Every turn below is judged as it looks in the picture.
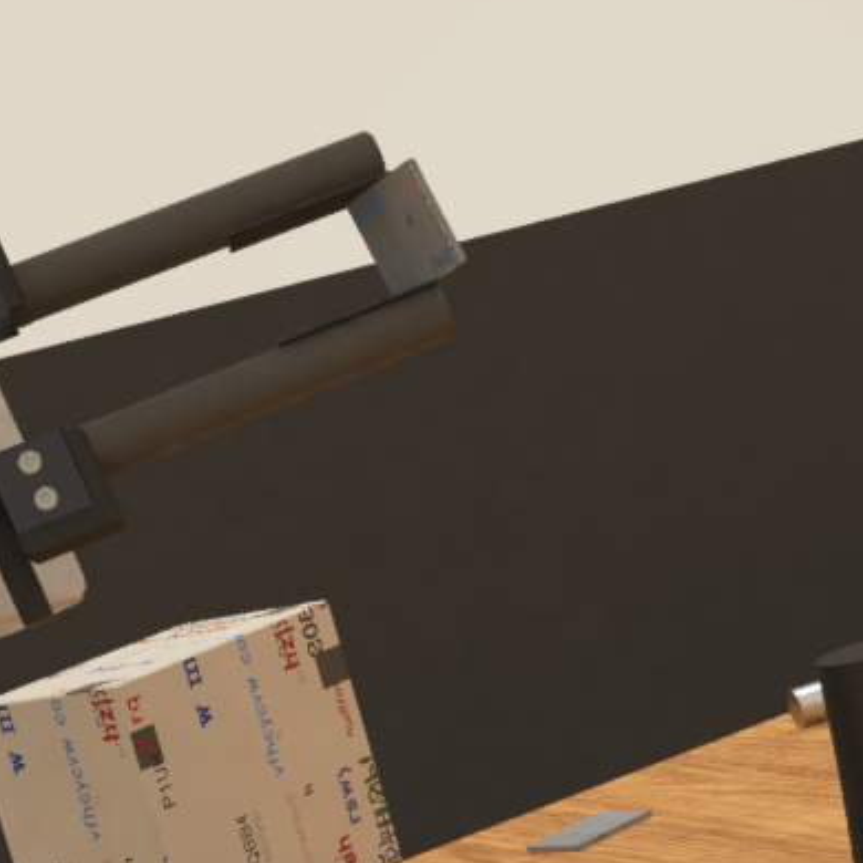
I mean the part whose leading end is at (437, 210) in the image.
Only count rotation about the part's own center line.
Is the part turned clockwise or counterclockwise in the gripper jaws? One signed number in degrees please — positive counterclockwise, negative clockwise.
5
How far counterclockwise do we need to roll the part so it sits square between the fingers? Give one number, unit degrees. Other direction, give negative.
-5
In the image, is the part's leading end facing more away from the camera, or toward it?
Toward
